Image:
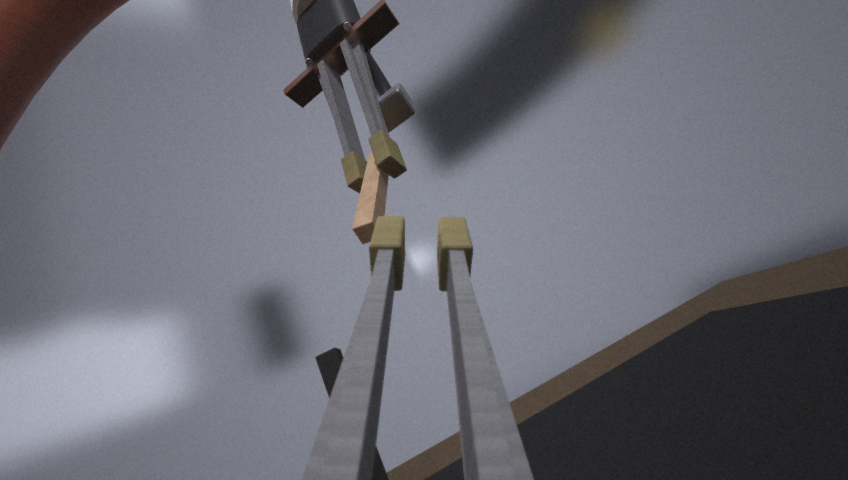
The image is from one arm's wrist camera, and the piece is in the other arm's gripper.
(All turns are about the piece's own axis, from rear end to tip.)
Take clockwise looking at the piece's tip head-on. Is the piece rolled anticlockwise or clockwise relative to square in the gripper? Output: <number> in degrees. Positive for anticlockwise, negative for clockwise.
-14
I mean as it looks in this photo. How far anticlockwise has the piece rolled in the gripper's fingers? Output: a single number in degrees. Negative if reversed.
-14
